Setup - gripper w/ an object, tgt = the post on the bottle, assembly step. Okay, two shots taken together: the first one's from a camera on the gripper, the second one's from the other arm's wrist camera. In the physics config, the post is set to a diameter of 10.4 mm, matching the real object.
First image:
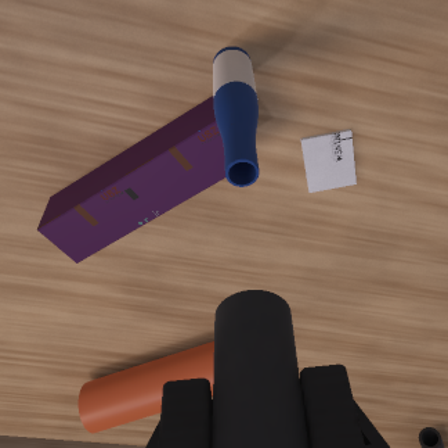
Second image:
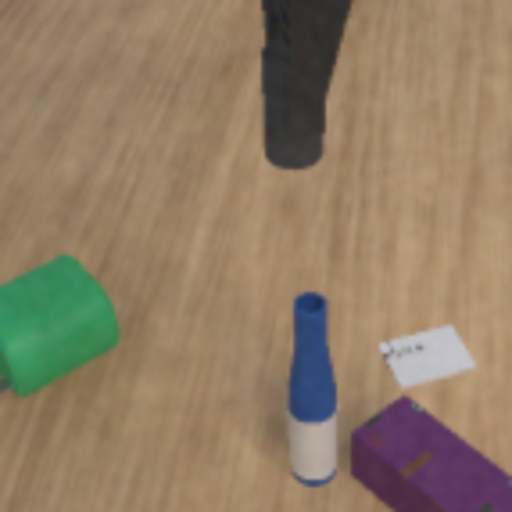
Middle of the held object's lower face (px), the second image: (294, 152)
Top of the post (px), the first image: (242, 173)
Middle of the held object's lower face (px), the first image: (253, 315)
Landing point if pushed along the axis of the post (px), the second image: (297, 306)
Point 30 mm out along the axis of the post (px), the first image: (248, 242)
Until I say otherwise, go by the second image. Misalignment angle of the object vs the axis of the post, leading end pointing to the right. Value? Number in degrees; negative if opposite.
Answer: 0
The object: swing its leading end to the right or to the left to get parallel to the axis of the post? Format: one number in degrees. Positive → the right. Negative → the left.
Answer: 0
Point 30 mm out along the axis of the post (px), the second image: (309, 225)
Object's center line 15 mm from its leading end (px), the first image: (256, 382)
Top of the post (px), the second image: (310, 303)
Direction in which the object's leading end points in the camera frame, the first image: [-0.05, -0.51, 0.86]
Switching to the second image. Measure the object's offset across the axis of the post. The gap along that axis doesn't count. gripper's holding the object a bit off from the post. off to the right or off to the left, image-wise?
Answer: to the left
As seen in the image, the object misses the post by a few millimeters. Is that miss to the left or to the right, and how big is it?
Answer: To the left, 3.9 mm
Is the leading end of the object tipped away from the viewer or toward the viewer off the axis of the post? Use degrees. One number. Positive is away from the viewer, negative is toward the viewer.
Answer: 2
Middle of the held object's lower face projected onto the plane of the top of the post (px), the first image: (239, 162)
